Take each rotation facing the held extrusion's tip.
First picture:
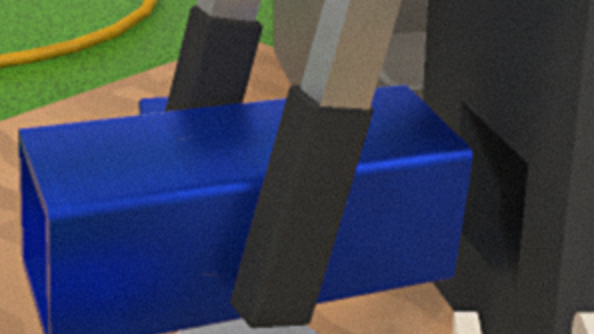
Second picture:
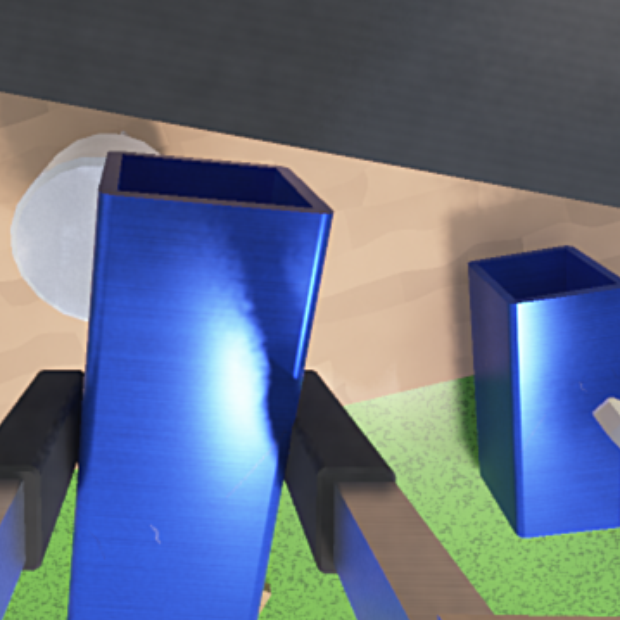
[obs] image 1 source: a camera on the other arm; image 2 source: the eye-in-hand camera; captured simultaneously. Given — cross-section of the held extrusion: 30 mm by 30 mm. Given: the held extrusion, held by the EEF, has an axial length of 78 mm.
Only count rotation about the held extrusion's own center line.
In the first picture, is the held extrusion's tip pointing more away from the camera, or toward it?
Away

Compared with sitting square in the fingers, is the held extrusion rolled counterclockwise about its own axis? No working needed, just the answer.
Yes
